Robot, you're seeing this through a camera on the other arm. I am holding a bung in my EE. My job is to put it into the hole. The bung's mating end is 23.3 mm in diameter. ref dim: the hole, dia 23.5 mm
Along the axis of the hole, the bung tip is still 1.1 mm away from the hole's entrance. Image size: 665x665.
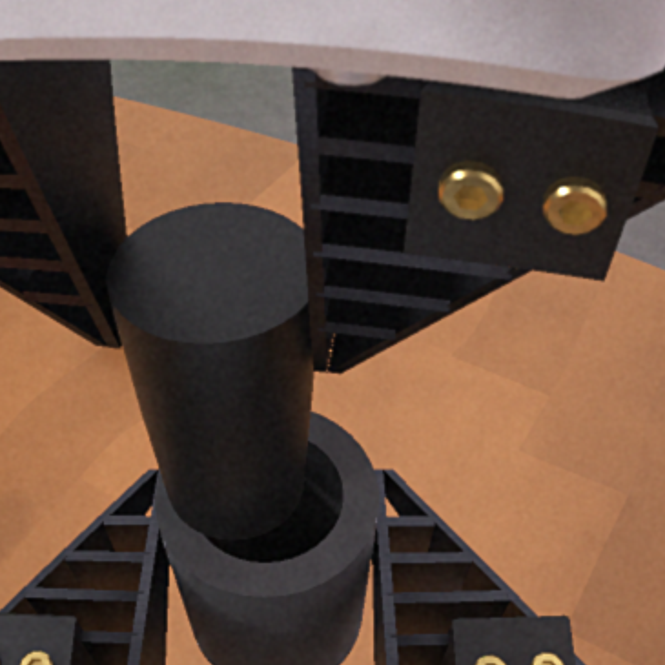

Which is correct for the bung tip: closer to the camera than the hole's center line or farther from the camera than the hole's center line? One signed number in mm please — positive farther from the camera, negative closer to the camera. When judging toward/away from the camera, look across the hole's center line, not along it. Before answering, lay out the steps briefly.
Tip at (235, 481), hole at (266, 493)
Gap along the axis ≈ 1.1 mm
Pushed straight in, it lands at (235, 484)
Its miss has a component of 12.4 px farther from the camera
Scale that way ≈ 5.56 px/mm
Offset = 12.4 / 5.56 = 2.2 mm
Answer: +2.2
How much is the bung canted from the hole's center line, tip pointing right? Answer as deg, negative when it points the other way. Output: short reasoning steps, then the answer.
Tip at (235, 481)
30 mm back along its center line: (220, 344)
If it were straight, that would be at (218, 353)
The difference has a component of 3.3 px right
At about 8.02 px/mm, that's 3.3 / 8.02 = 0.4 mm
Its tail end leans asin(0.4 / 30) = 1° that way, so its tip points left
Answer: -1
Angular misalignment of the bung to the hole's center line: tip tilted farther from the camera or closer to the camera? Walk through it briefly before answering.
If it were straight, the bung would be seen about 32° from end-on
It's seen about 35° from end-on
Its tail end leans 35 - 32 = 3° farther from the camera, so its tip points closer to the camera
Answer: closer
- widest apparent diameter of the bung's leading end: 136 px
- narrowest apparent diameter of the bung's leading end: 112 px
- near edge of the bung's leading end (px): (241, 539)
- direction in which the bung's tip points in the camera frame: [-0.01, 0.61, 0.79]
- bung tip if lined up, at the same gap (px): (266, 490)
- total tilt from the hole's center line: 3°
